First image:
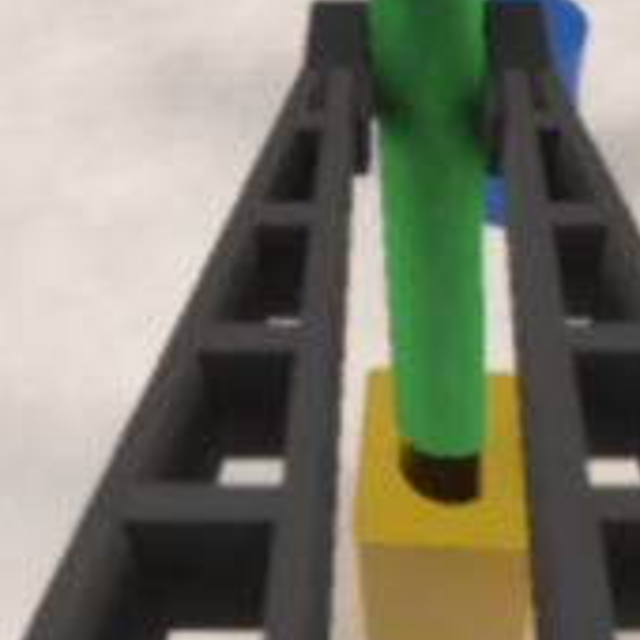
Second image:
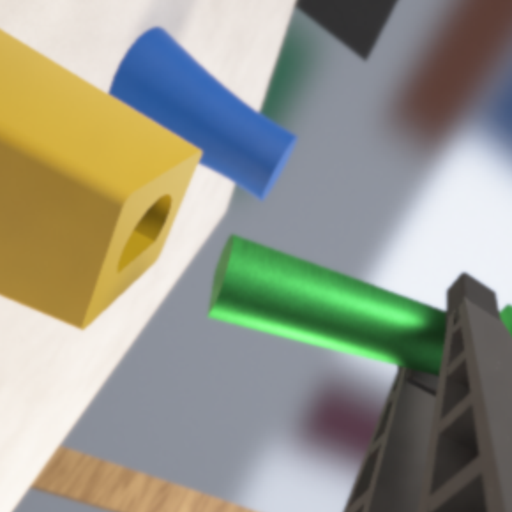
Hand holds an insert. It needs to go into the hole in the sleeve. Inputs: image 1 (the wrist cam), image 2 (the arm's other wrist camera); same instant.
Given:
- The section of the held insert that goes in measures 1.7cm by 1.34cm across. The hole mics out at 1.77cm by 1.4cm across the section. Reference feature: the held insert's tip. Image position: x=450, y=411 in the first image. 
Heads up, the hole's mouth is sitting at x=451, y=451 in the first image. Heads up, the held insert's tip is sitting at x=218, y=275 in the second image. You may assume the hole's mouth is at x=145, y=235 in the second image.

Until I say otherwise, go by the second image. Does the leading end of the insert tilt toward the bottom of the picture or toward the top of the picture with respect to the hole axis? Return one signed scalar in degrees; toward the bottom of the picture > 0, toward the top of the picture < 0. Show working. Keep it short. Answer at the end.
Leading end at x=218, y=275
50 mm back along its center line: x=428, y=339
If it were straight, that would be at x=429, y=383
The difference has a component of 39.9 px toward the top of the picture
At about 4.1 px/mm, that's 39.9 / 4.1 = 9.7 mm
Its rear end leans asin(9.7 / 50) = 11° that way, so its leading end points toward the bottom of the picture
=> 11

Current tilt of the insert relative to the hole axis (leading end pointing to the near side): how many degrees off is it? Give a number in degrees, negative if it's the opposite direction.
11
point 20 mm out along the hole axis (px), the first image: x=455, y=381
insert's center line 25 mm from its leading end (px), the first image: x=446, y=273
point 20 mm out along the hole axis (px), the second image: x=249, y=289
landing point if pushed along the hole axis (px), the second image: x=142, y=236
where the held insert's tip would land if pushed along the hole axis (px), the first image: x=448, y=459
